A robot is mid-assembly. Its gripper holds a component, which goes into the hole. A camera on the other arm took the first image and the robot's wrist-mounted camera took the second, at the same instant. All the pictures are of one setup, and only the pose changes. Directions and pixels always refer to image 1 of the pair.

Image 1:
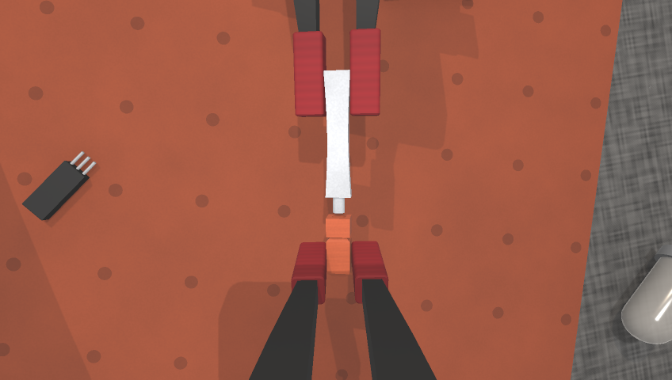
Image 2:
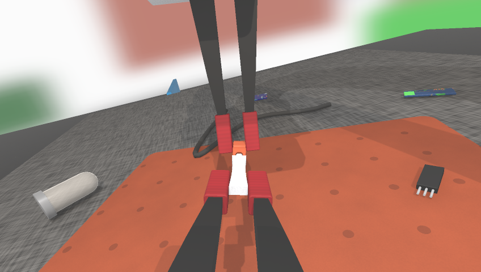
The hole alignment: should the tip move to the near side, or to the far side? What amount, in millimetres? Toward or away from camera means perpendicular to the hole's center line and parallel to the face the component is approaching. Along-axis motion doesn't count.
0.0 mm
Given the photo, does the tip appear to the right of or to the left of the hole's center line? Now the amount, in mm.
0.0 mm
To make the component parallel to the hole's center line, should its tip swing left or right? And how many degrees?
0 degrees
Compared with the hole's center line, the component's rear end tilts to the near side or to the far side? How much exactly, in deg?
0 degrees

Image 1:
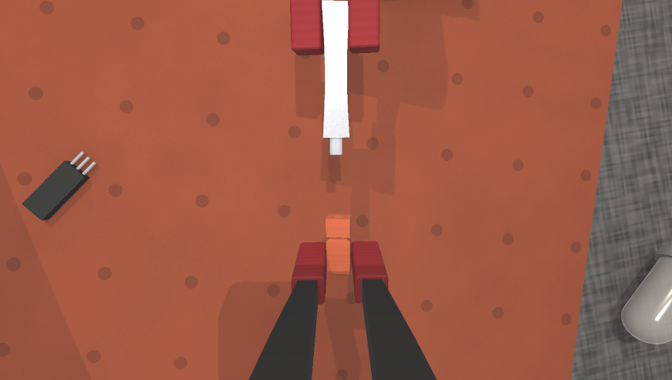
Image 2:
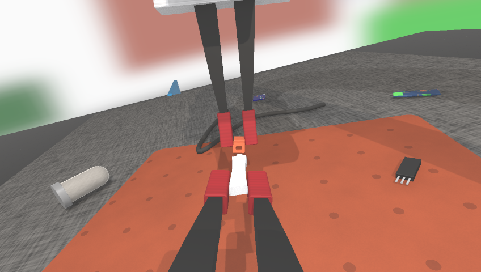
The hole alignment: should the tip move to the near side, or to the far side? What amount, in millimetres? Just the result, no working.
1.7 mm to the far side
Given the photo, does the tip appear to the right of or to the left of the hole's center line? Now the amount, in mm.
0.8 mm left
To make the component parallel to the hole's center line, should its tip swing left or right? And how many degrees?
0 degrees
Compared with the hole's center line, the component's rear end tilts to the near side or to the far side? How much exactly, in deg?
0 degrees
